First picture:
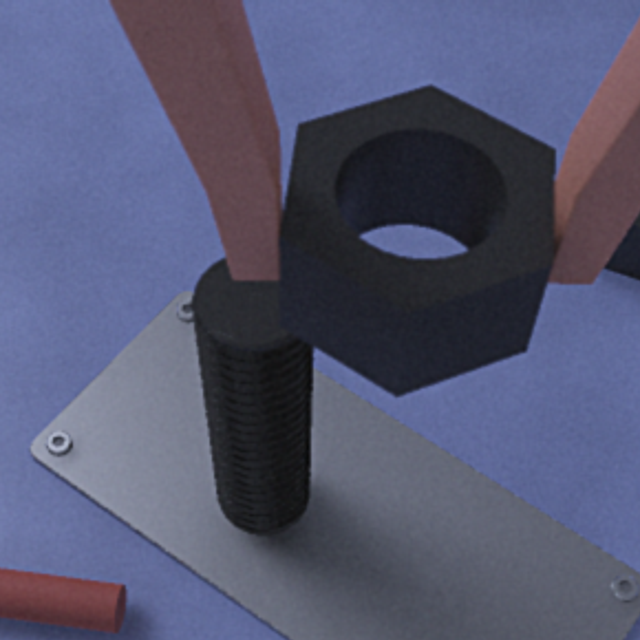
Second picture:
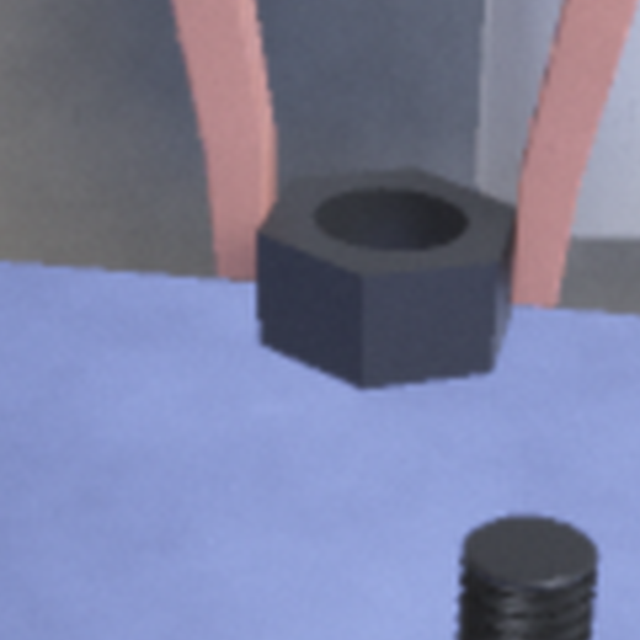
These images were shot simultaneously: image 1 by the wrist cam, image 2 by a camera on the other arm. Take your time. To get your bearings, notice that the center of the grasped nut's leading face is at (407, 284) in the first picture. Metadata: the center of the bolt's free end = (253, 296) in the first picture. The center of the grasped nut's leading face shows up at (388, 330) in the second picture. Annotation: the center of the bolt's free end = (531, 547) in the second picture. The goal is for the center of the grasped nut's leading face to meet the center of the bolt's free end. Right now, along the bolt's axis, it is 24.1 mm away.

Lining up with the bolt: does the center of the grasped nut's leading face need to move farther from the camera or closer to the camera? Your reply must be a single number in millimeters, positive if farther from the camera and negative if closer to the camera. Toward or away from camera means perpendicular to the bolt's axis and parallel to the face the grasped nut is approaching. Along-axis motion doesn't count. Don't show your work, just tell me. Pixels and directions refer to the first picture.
15.4
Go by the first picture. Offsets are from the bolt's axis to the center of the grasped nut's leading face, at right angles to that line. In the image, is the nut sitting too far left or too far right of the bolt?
Right
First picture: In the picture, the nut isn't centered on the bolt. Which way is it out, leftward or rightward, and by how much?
Rightward, 22.2 mm
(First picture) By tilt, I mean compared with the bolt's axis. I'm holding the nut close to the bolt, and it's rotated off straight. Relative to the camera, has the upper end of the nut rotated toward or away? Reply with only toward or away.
away
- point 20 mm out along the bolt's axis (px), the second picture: (540, 420)
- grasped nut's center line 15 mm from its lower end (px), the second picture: (391, 232)
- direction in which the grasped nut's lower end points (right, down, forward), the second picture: [-0.12, 0.84, 0.52]
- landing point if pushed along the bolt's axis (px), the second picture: (383, 481)
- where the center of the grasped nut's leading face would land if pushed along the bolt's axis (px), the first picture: (393, 384)
